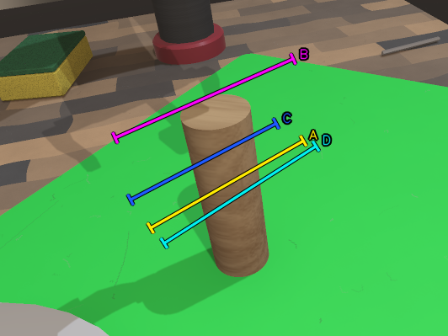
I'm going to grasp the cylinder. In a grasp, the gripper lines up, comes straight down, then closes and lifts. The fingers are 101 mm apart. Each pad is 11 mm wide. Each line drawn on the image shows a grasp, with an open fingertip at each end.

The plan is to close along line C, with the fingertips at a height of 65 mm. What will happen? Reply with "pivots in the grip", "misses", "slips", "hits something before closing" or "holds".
slips
